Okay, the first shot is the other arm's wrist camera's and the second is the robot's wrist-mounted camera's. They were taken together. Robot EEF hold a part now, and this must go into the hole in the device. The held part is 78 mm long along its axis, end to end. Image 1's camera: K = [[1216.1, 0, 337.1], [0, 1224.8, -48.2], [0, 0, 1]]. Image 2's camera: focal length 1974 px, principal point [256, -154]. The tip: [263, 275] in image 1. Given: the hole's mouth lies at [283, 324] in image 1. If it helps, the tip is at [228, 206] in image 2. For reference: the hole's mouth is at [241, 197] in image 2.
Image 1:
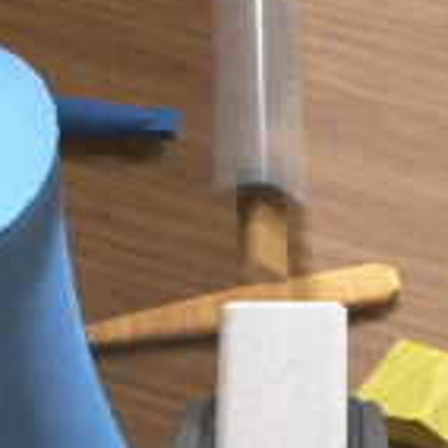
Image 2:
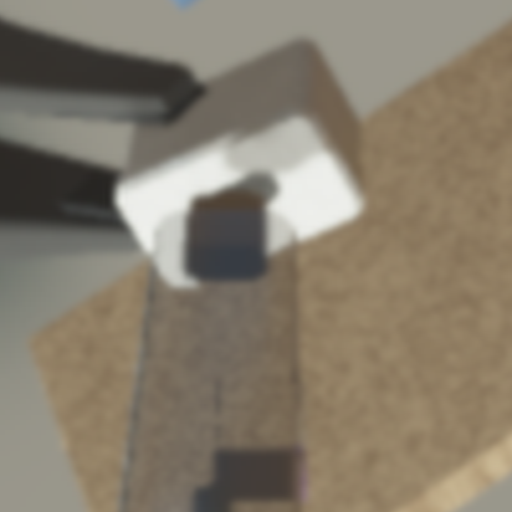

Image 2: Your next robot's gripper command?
Tilt the part's tail end 5.1 deg away from the camera, pivoting on its tip. Roll it 26.9 deg counterclockwise, as seen from its tail end. Shift the part 1.2 mm right and 2.0 mm away from the camera. Then slide it straight in.
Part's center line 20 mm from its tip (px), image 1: [259, 116]
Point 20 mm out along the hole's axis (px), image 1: [286, 154]
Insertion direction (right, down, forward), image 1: [0.00, 0.87, -0.49]
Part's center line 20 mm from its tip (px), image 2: [222, 308]
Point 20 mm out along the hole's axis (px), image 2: [230, 311]
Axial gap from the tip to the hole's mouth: 5.5 mm
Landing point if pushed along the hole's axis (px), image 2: [231, 178]
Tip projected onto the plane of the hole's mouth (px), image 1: [262, 324]

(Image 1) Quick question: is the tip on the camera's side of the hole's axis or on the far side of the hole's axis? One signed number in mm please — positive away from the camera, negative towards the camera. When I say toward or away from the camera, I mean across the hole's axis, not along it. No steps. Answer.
0.2
